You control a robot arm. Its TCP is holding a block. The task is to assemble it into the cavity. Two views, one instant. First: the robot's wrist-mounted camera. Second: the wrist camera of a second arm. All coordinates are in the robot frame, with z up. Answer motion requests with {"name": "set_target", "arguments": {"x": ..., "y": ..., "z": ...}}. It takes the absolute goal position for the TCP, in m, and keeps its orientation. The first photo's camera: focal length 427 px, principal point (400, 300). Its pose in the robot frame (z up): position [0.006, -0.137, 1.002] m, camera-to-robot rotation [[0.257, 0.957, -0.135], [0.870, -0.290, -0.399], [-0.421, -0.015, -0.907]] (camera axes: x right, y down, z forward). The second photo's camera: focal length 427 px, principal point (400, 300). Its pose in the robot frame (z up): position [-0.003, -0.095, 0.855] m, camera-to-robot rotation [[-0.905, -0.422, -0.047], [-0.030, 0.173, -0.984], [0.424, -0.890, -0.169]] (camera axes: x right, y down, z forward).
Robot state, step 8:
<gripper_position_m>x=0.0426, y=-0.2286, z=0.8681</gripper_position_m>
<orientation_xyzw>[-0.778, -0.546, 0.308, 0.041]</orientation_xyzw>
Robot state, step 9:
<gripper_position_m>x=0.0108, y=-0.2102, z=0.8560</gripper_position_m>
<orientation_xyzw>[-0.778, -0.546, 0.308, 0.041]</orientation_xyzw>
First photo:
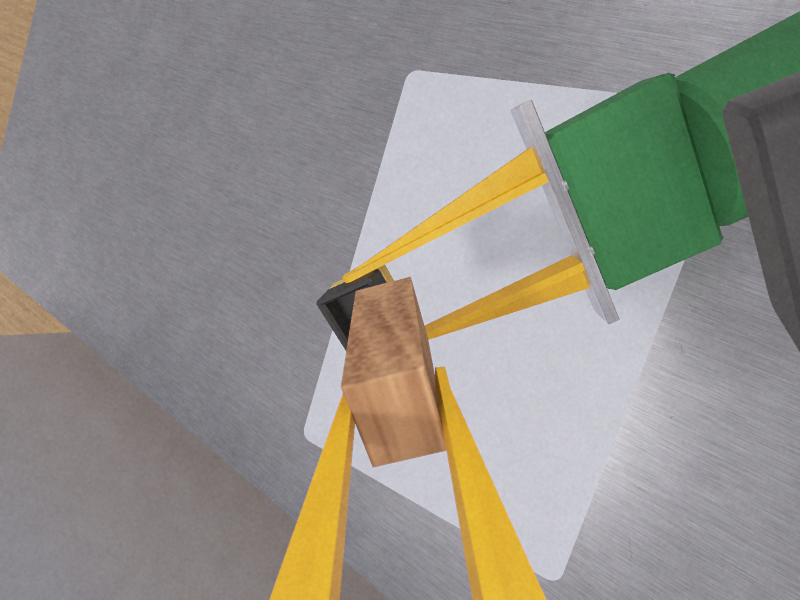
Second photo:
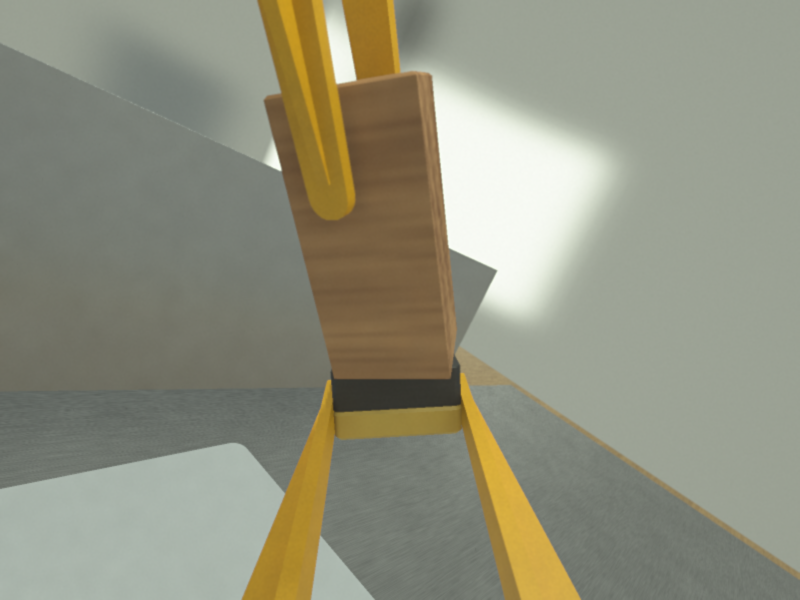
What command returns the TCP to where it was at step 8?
{"name": "set_target", "arguments": {"x": 0.0426, "y": -0.2286, "z": 0.8681}}
